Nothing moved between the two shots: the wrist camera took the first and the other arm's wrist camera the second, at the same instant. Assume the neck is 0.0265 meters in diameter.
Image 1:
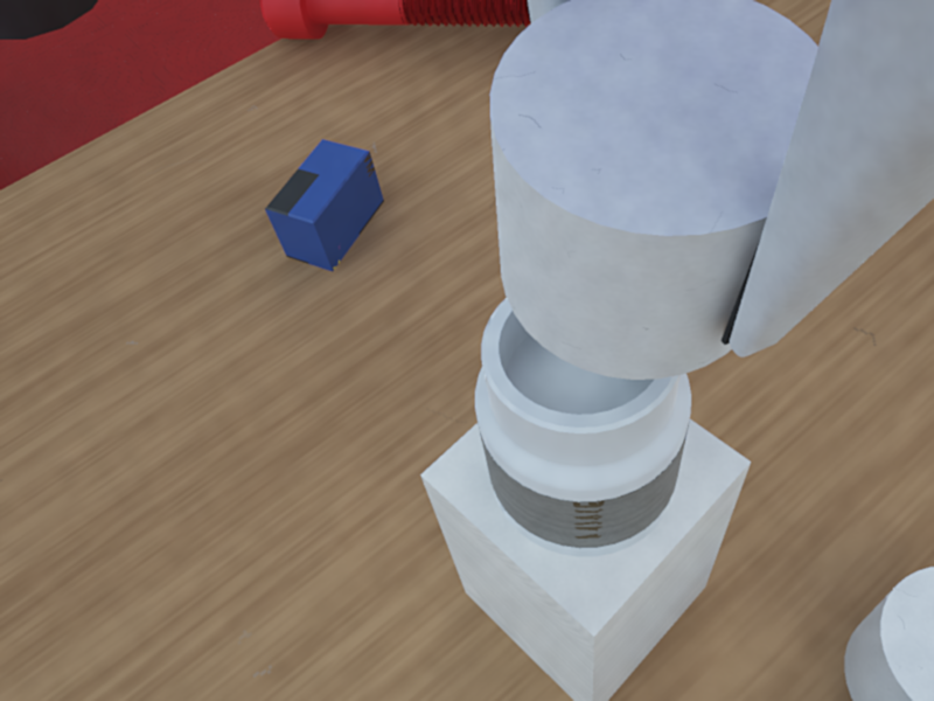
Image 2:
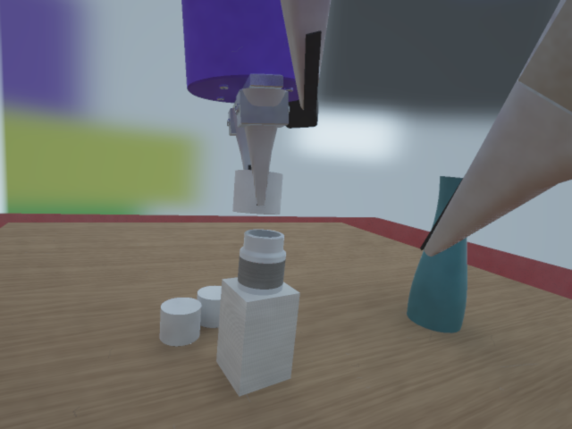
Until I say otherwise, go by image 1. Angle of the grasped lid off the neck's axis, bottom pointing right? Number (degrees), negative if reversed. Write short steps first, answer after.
Bottom at (632, 263)
20 mm back along its center line: (653, 144)
If it were straight, that would be at (641, 129)
The difference has a component of 12.3 px right
At about 10.48 px/mm, that's 12.3 / 10.48 = 1.2 mm
Its back end leans asin(1.2 / 20) = 3° that way, so its bottom points left
Final answer: -3
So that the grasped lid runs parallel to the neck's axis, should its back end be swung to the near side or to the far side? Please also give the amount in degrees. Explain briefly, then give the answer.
Bottom at (632, 263)
20 mm back along its center line: (653, 144)
If it were straight, that would be at (641, 129)
The difference has a component of 14.3 px to the near side
At about 6.87 px/mm, that's 14.3 / 6.87 = 2.1 mm
Its back end leans asin(2.1 / 20) = 6° that way, so its bottom points to the far side
Final answer: 6 degrees to the far side
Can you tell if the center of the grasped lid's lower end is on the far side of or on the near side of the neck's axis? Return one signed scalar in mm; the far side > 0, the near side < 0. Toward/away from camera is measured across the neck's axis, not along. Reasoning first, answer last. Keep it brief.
Image 1: bottom at (632, 263), neck at (580, 343)
Image 2: bottom at (256, 212), neck at (264, 233)
Let g be the gap along the axis, d the offset away from image 1's camera, and s the offset to the right in image 1
s ≈ 6.1 mm
In image 1 it looks 9.4 mm out along the axis: 0.58 g + 0.81 d - 0.04 s = 9.4
In image 2 it looks 13.1 mm out along the axis: 0.98 g - 0.21 d + 0.08 s = 13.1
Solving: g = 13.4 mm, d = 2.3 mm
Final answer: 2.3
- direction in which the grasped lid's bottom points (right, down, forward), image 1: [0.08, 0.48, 0.87]
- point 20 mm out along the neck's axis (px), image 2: (267, 203)
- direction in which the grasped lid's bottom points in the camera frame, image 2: [-0.07, 1.00, 0.04]
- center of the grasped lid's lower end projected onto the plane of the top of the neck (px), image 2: (254, 232)
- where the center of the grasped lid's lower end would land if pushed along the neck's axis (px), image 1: (627, 330)
